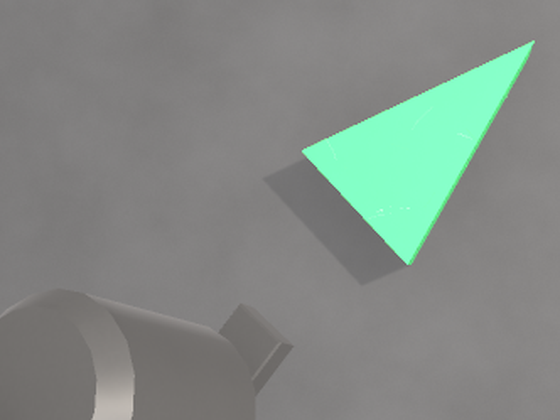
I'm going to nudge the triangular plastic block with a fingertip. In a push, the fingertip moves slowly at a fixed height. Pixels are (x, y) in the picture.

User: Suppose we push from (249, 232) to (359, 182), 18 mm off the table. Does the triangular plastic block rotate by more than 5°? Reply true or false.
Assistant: false
